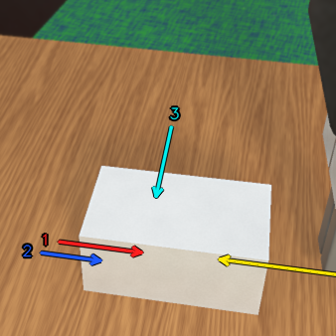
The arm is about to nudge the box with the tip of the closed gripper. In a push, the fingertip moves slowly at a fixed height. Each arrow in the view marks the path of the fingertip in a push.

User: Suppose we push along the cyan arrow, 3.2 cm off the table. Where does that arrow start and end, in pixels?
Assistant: From [171, 127] to [156, 196]

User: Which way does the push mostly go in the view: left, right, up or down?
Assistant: down

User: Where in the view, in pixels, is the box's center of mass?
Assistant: [177, 237]

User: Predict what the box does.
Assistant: It slides, and turns counterclockwise by about 15° (seen from above).
